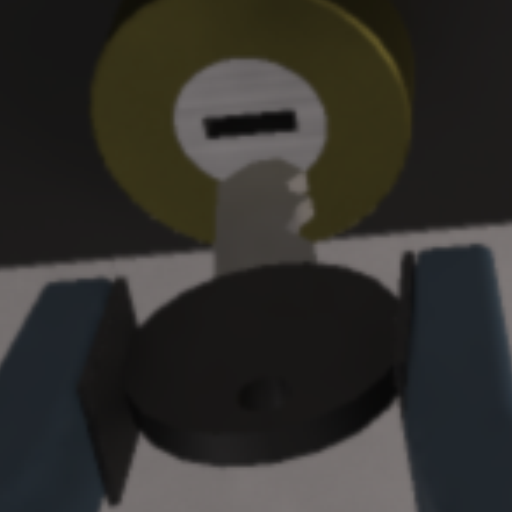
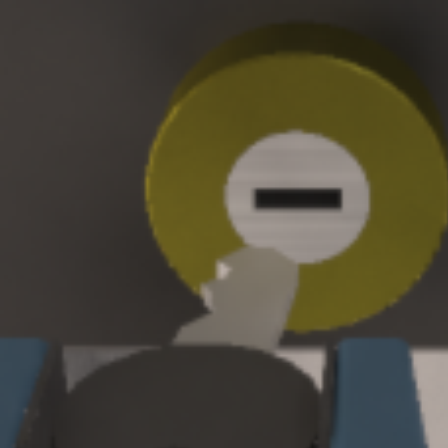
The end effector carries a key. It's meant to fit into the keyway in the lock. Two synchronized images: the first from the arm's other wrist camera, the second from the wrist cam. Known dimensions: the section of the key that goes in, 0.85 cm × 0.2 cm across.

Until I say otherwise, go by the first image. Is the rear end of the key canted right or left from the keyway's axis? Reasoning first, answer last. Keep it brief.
Tip at (267, 169)
30 mm back along its center line: (267, 366)
If it were straight, that would be at (226, 389)
The difference has a component of 36.0 px right
At about 13.4 px/mm, that's 36.0 / 13.4 = 2.7 mm
Its rear end leans asin(2.7 / 30) = 5° that way, so its tip points left
=> right
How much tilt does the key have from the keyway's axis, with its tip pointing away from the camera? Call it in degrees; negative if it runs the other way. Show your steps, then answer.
If it were straight, the key would be seen about 34° from end-on
It's seen about 30° from end-on
Its rear end leans 34 - 30 = 4° toward the camera, so its tip points away from the camera
=> +4
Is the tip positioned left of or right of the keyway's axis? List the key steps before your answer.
Tip at (267, 169), keyway at (250, 124)
Gap along the axis ≈ 10.3 mm
Pushed straight in, it lands at (278, 109)
Its miss has a component of 24.8 px right
Scale that way ≈ 10.62 px/mm
Offset = 24.8 / 10.62 = 2.3 mm
=> right
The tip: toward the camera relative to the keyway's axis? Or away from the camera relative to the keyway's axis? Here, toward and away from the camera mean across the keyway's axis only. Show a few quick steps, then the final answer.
The first image: tip at (267, 169), keyway at (250, 124)
The second image: tip at (260, 255), keyway at (297, 199)
Let g be the gap along the axis, d the offset away from the first image's camera, and s the offset to the right in the first image
s ≈ 2.3 mm
In the first image it looks 3.7 mm out along the axis: 0.54 g + 0.84 d - 0.01 s = 3.7
In the second image it looks 5.9 mm out along the axis: 0.41 g - 0.9 d - 0.16 s = 5.9
Solving: g = 10.4 mm, d = -2.2 mm
=> toward
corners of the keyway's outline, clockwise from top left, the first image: (201, 117), (294, 108), (299, 130), (206, 139)
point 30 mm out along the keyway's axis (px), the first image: (209, 321)
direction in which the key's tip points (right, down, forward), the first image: [-0.12, -0.48, 0.87]
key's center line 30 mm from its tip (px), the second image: (187, 437)
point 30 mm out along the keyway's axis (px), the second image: (276, 343)
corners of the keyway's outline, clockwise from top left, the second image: (252, 187), (342, 187), (342, 210), (253, 210)
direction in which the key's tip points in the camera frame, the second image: [0.11, -0.46, 0.88]
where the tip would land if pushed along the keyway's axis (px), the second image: (268, 211)
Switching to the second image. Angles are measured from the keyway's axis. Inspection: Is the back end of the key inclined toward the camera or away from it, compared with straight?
The back end is inclined 4° away from the camera.
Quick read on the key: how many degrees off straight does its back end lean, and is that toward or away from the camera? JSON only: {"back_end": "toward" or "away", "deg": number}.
{"back_end": "away", "deg": 4}
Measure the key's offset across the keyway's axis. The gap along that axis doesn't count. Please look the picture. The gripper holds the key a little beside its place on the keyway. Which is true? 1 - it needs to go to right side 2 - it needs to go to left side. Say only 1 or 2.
1
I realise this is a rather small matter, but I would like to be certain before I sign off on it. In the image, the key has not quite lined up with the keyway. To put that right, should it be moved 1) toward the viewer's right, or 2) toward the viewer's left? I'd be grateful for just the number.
1
